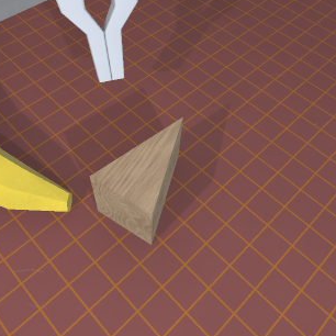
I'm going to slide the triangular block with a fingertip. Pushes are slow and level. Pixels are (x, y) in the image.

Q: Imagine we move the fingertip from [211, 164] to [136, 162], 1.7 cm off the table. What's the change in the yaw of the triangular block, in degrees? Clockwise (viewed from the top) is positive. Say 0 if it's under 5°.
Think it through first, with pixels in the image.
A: In the image, it goes mostly left.
The center of mass is at [143, 185].
The push's line passes above the center of mass.
Pushing left, above the center of mass, turns it counterclockwise.
Answer: -60
